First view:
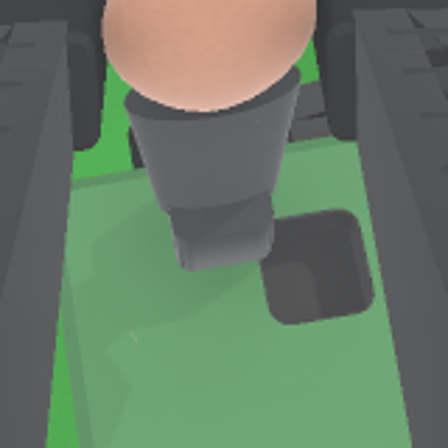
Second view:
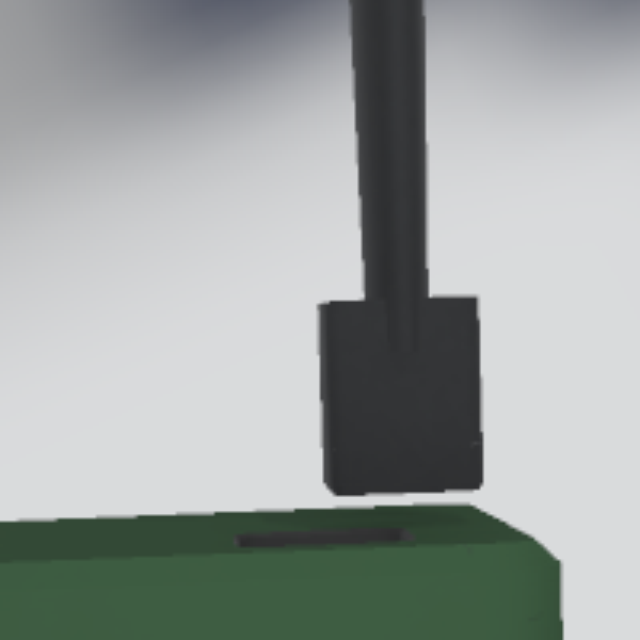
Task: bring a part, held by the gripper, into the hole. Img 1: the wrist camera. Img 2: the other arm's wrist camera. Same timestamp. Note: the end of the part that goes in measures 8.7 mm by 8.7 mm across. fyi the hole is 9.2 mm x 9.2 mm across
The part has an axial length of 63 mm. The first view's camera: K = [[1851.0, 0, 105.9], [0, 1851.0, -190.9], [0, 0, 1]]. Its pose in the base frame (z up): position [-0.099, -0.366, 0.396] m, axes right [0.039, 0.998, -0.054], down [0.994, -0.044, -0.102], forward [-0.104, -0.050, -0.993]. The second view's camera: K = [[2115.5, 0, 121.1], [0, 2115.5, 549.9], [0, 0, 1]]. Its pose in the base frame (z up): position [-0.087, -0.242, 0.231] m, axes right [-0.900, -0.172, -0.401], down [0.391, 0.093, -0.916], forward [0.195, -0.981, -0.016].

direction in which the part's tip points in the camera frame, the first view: [0.06, 0.46, 0.89]
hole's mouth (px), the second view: (322, 537)
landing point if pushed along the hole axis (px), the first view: (218, 224)
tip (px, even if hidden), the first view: (218, 219)
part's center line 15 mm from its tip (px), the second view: (393, 228)
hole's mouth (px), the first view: (314, 265)
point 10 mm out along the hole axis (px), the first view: (318, 237)
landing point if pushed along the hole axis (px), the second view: (403, 522)
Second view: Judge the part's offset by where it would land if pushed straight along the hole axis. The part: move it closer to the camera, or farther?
Closer
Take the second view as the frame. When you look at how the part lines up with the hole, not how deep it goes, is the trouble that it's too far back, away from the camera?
Yes
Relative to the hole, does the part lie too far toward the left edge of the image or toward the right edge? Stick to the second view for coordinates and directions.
It lies too far toward the right edge.
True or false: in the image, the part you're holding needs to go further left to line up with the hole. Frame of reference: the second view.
True
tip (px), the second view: (401, 489)
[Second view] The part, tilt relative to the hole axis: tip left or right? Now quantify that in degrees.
0°
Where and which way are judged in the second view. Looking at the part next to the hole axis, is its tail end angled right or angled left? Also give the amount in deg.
0°
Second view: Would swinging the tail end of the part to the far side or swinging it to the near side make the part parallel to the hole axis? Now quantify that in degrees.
0°
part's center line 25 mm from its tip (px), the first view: (214, 135)
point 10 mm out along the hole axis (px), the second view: (315, 353)
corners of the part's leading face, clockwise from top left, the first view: (165, 182), (254, 167), (272, 256), (181, 272)
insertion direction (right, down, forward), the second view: [0.04, 1.00, 0.09]
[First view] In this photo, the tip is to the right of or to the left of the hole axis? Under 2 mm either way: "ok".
left
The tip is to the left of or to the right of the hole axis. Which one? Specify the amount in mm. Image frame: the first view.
9 mm left
